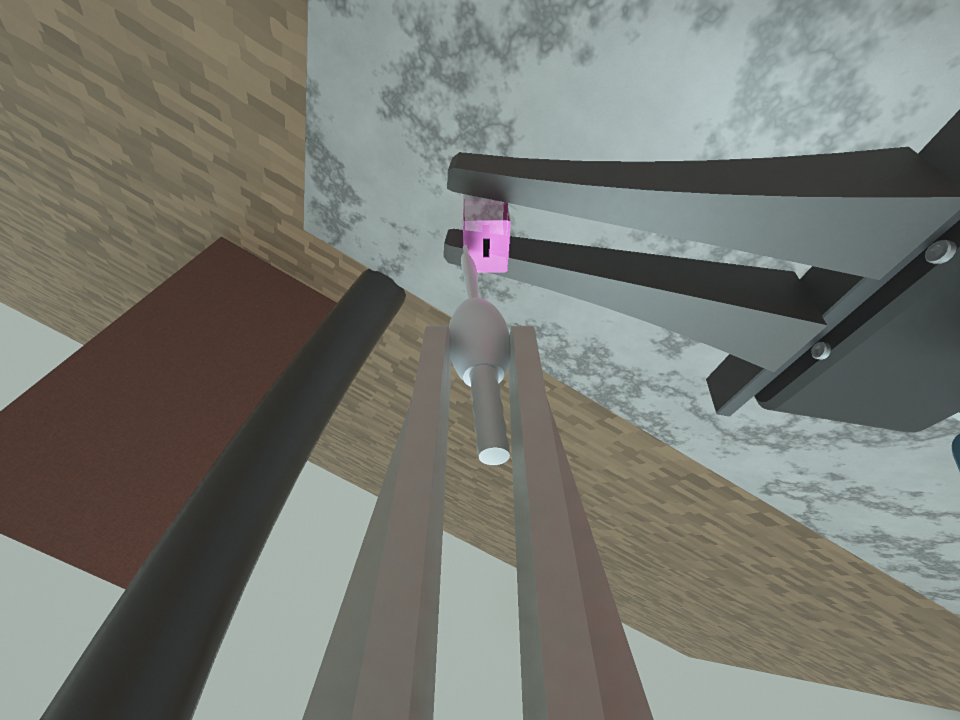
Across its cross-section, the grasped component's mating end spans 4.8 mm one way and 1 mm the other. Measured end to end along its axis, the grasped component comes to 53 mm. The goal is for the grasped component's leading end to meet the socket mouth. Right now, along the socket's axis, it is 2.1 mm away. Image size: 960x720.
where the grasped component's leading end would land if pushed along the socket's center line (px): (467, 247)
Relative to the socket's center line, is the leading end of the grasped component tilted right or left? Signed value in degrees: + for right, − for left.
-4.7
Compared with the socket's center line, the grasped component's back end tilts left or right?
right
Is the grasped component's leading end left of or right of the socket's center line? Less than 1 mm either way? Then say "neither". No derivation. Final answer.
left
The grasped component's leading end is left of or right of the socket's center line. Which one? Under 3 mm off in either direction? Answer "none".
left
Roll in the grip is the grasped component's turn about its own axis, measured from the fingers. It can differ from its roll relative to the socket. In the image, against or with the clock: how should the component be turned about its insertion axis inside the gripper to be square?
with the clock
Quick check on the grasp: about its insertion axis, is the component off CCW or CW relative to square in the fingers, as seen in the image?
CCW
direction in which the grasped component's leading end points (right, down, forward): [-0.10, -0.78, 0.61]
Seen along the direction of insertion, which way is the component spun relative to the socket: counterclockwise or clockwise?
It's spun counterclockwise.
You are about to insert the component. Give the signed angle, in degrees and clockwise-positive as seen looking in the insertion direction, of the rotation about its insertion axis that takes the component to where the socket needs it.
+14.4°
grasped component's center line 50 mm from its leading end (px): (492, 440)
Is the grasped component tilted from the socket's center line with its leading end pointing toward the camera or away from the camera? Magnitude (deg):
toward, 1.3°
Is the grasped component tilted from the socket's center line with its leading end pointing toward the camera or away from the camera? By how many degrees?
toward, 1.3°
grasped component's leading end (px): (467, 252)
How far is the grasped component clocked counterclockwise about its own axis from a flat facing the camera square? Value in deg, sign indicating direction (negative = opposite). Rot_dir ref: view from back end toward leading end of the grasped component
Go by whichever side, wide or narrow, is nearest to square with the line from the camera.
+9.3
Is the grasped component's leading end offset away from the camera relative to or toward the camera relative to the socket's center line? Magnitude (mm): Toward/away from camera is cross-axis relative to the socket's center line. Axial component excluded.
0 mm
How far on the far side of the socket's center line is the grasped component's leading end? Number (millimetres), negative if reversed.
0
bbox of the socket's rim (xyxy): [482, 238, 490, 257]
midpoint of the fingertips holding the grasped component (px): (479, 337)
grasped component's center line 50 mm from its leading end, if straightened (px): (467, 438)
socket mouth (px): (486, 248)
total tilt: 4.9°
